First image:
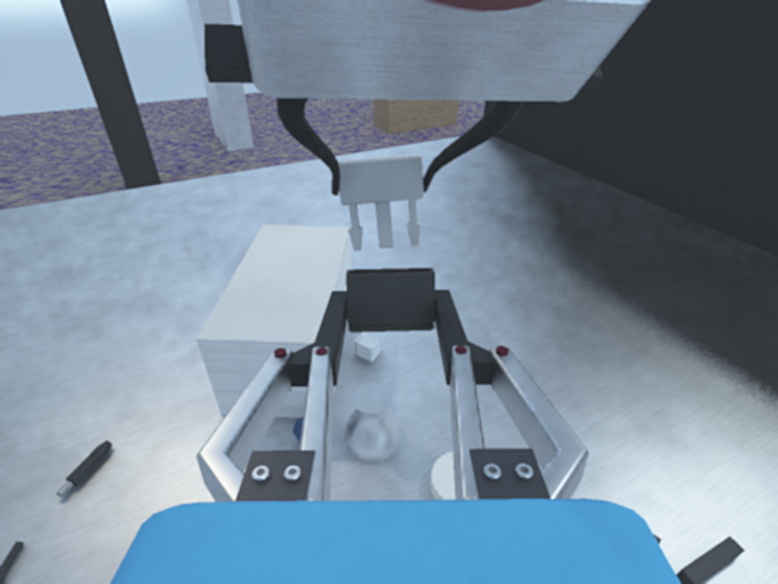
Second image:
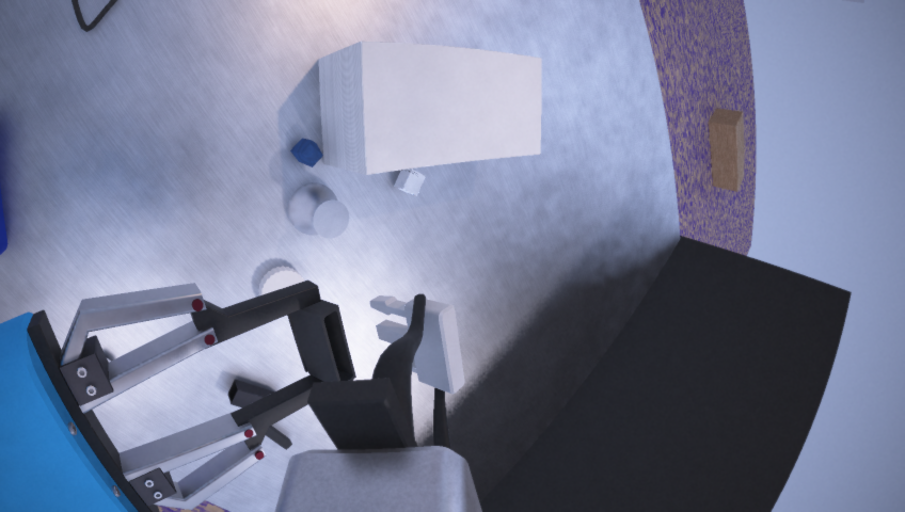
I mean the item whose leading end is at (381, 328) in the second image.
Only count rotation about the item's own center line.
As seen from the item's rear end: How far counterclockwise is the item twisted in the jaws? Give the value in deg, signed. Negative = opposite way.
-10

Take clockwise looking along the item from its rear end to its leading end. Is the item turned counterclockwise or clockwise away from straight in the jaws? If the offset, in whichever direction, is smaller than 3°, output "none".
Clockwise
